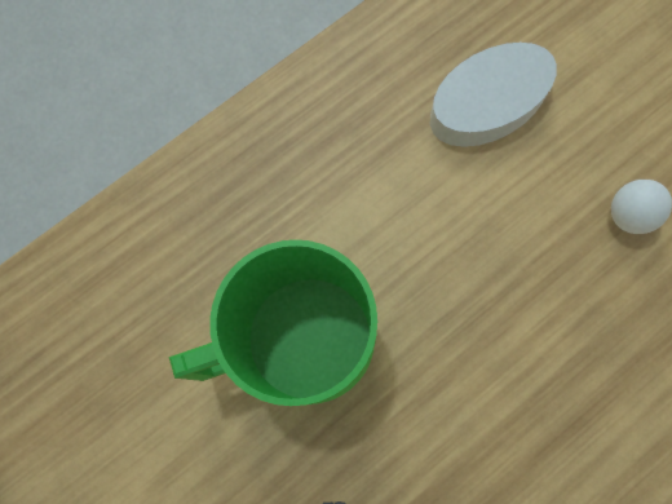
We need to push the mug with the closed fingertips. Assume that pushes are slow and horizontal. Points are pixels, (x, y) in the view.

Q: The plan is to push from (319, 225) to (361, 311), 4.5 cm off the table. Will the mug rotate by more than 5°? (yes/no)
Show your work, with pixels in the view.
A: In the view, it goes mostly down.
The center of mass is at (295, 335).
The push's line passes right of the center of mass.
Pushing down, right of the center of mass, turns it clockwise.
Answer: yes
